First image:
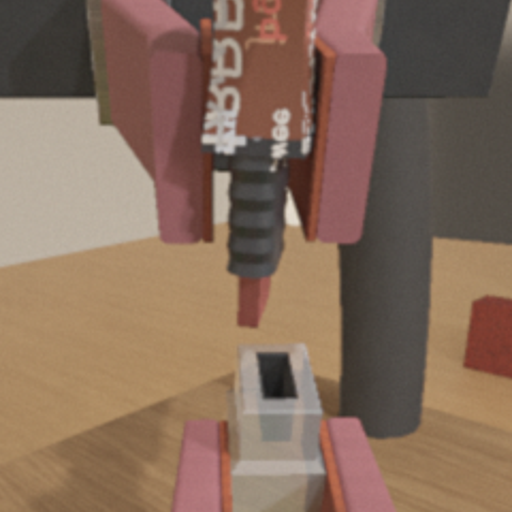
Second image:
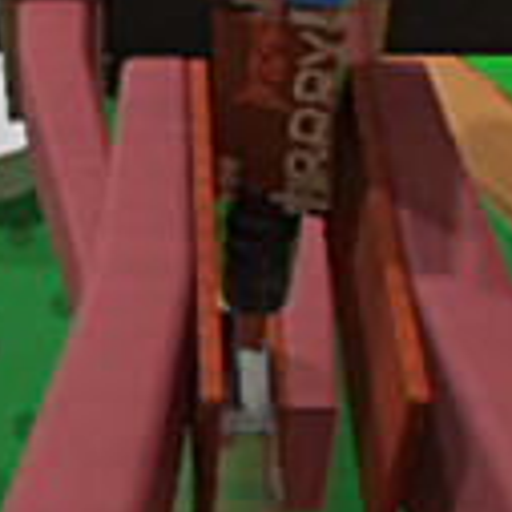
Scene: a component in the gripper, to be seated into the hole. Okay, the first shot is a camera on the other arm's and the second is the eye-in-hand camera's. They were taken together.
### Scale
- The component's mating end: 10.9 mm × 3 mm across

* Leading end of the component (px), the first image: (254, 310)
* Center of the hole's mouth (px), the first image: (276, 374)
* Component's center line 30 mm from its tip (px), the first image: (264, 73)
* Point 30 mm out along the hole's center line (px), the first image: (291, 168)
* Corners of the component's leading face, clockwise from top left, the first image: (250, 294), (269, 296), (257, 328), (237, 326)
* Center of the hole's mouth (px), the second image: (215, 357)
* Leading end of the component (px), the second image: (256, 310)
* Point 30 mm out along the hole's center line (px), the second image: (228, 164)
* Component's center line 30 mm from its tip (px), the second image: (277, 94)
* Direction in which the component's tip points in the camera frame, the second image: [-0.01, 0.75, 0.67]
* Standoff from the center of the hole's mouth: 10 mm
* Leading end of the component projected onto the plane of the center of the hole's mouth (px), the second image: (250, 368)
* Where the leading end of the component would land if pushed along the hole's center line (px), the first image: (251, 369)
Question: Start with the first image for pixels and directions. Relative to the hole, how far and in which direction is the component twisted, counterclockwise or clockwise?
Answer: It's twisted 14° clockwise.
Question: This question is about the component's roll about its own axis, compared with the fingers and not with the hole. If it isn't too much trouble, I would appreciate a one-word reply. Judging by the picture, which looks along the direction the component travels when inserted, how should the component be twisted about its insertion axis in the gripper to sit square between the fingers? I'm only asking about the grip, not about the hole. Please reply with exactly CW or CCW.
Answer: CCW
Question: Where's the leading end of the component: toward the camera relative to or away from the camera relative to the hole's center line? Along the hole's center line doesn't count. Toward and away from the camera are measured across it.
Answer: Away
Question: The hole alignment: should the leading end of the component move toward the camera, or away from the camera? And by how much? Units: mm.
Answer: Toward, 1 mm
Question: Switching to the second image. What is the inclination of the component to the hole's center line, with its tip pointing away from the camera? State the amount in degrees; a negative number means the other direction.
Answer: 0
